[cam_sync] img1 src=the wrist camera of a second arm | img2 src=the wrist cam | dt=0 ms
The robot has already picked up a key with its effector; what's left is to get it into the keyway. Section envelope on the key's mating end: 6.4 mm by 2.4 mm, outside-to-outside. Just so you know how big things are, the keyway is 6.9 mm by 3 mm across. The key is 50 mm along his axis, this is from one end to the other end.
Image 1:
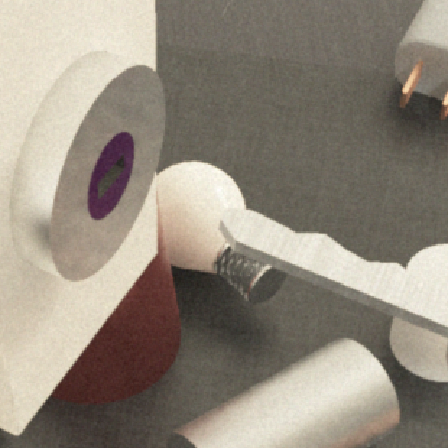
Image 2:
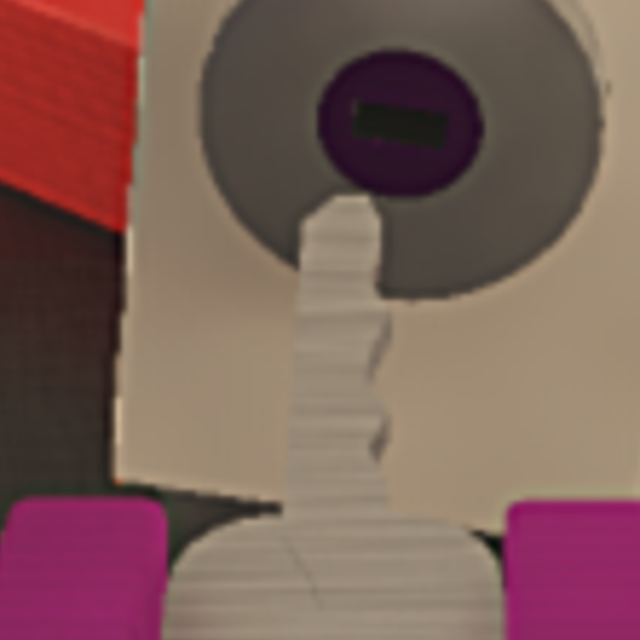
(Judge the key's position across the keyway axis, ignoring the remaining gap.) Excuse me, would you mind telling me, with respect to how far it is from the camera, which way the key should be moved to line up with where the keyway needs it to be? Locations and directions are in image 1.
Farther from the camera

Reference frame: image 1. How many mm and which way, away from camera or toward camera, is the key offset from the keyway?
2.8 mm toward the camera.

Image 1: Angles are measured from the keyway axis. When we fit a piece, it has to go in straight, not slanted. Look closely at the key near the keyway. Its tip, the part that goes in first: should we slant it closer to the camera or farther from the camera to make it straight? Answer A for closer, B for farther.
B

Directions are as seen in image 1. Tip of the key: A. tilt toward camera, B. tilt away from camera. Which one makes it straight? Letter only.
B
